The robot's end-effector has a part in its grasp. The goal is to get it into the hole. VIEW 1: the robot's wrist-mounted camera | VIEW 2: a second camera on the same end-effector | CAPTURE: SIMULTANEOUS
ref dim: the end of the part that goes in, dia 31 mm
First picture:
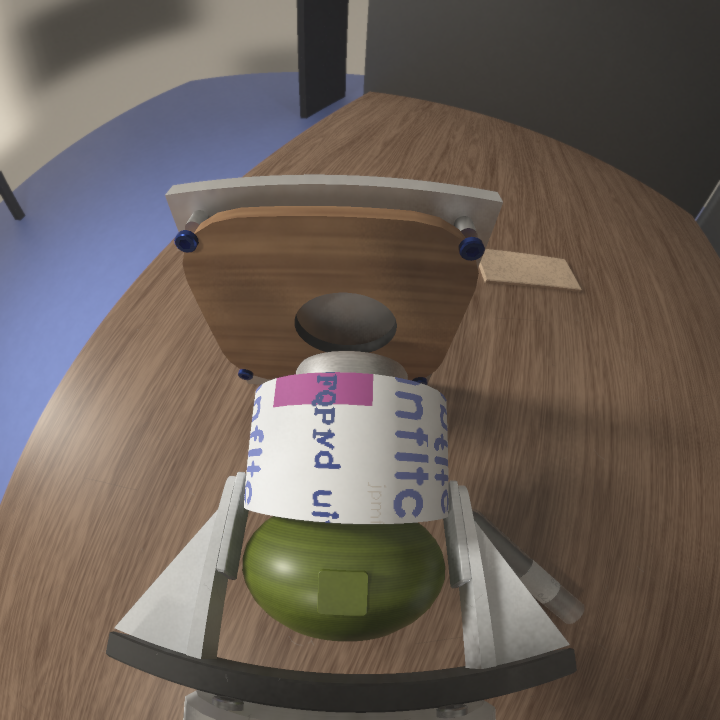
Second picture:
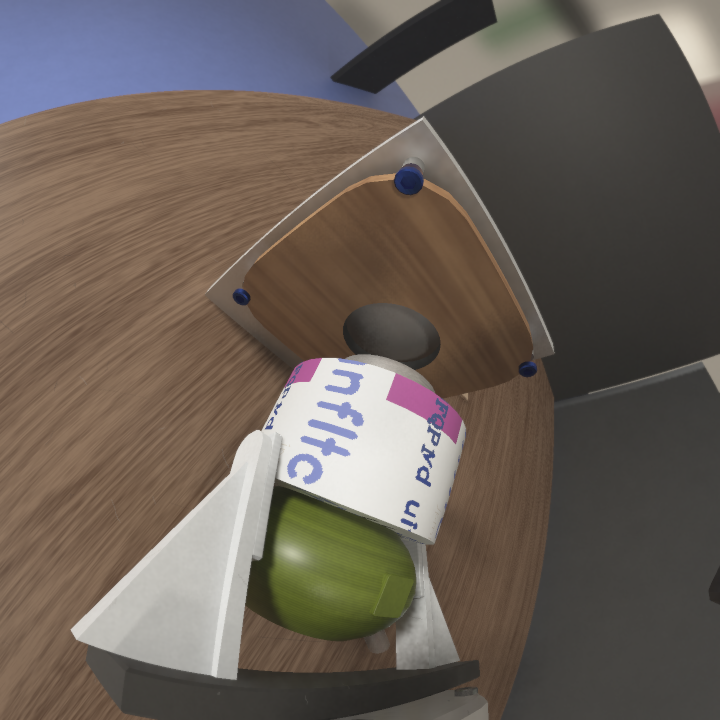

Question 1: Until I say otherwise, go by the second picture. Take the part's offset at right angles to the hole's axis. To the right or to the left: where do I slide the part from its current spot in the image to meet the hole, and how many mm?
To the left, 1.8 mm
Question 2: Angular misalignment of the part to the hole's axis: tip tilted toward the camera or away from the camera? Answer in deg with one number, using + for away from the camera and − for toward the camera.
-6
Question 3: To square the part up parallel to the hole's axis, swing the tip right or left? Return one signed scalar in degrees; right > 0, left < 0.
-7
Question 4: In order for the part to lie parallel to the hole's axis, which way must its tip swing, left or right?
left
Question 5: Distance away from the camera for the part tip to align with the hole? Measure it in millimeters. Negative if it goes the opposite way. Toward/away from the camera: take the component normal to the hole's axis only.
-1.9
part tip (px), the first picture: (352, 372)
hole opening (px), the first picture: (345, 327)
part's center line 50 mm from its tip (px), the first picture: (344, 557)
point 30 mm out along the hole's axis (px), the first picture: (339, 420)
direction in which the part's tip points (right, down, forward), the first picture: [0.04, -0.92, 0.38]
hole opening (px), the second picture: (390, 340)
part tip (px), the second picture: (386, 385)
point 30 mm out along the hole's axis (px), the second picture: (369, 425)
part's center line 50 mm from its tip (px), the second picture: (318, 553)
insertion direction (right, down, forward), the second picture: [0.24, -0.77, 0.59]
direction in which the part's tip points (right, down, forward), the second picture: [0.35, -0.80, 0.49]
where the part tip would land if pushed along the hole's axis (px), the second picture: (395, 345)
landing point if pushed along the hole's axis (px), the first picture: (354, 328)
